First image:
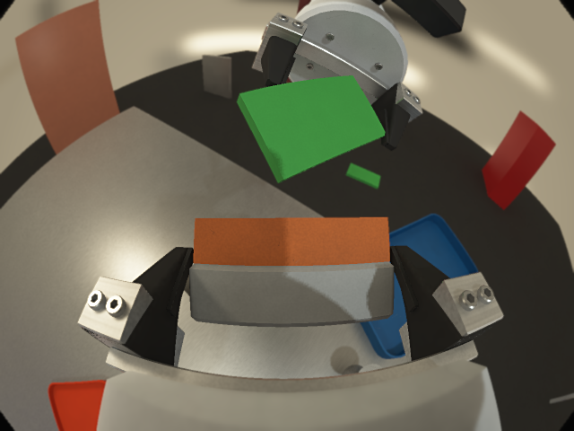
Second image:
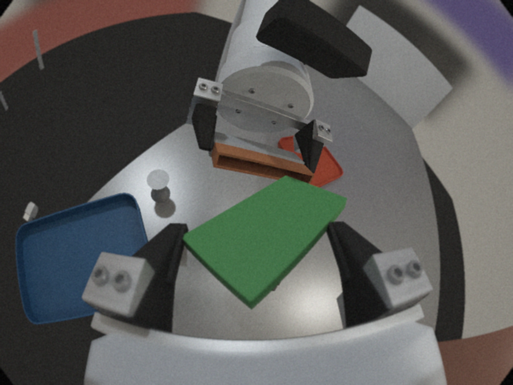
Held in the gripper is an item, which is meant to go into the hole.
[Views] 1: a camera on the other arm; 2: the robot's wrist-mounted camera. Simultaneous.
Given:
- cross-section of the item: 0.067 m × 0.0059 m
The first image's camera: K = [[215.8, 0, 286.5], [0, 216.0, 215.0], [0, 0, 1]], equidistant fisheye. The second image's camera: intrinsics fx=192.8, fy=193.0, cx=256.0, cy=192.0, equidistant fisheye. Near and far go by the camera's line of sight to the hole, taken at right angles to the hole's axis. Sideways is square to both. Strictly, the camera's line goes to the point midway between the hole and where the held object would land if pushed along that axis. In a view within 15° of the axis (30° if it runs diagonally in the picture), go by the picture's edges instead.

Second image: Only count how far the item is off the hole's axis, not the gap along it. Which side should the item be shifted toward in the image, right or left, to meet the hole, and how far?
Right, 21.3 mm
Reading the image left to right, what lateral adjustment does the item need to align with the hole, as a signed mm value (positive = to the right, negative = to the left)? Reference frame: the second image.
+21.3 mm
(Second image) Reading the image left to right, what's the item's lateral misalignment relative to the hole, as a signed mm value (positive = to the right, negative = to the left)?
-21.3 mm
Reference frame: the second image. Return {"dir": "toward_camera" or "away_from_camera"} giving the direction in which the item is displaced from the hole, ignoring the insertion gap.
{"dir": "toward_camera"}
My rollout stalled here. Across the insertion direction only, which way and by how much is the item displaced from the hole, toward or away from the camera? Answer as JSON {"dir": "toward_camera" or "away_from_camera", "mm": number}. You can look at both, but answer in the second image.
{"dir": "toward_camera", "mm": 11.3}
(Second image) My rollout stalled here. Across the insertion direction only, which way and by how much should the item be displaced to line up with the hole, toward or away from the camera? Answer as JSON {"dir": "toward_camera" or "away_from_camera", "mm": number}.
{"dir": "away_from_camera", "mm": 11.3}
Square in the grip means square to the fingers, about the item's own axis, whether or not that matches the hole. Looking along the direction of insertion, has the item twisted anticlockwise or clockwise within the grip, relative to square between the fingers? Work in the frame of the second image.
anticlockwise
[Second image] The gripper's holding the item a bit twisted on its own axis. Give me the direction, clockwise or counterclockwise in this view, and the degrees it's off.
Counterclockwise, 4°
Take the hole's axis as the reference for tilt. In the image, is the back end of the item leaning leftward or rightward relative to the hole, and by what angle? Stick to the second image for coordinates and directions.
Rightward, 30°
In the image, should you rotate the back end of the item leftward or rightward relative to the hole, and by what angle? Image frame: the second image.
Leftward, 30°
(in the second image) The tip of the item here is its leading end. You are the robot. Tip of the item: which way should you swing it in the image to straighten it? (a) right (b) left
a
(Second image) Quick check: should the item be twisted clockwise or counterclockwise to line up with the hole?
clockwise
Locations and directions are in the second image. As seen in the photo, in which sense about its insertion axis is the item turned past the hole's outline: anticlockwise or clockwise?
anticlockwise
